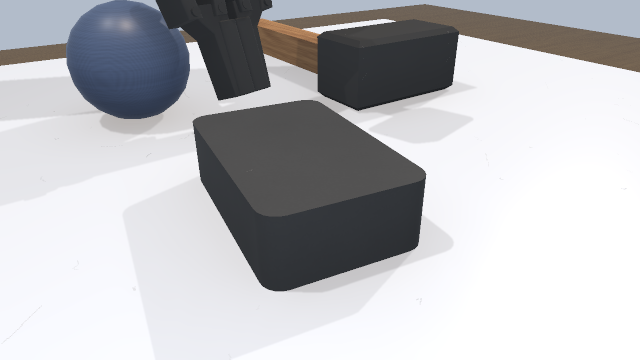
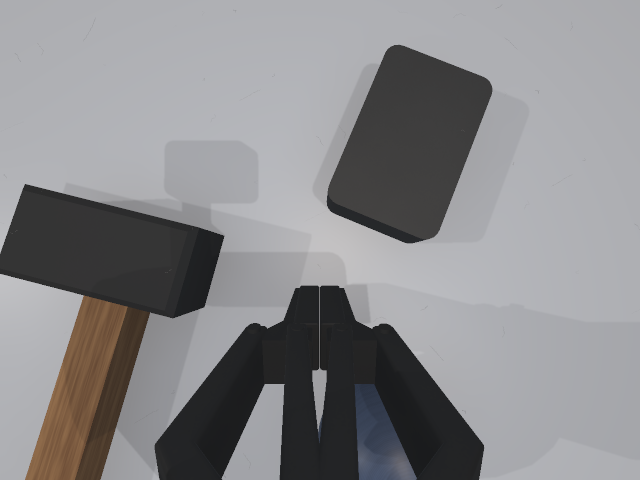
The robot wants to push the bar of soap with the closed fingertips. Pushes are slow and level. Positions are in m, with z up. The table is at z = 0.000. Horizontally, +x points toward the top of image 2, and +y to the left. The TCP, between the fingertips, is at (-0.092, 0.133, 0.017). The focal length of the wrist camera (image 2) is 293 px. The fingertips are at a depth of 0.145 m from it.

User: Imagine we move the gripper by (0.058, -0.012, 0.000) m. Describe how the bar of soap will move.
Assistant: It slides, and turns clockwise by about 10° (seen from above).

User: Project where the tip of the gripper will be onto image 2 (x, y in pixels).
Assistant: (342, 189)

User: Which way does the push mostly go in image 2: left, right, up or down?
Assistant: up

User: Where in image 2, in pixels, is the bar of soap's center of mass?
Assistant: (404, 149)

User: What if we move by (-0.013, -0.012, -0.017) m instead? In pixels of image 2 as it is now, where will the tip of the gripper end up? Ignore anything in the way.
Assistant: (340, 324)
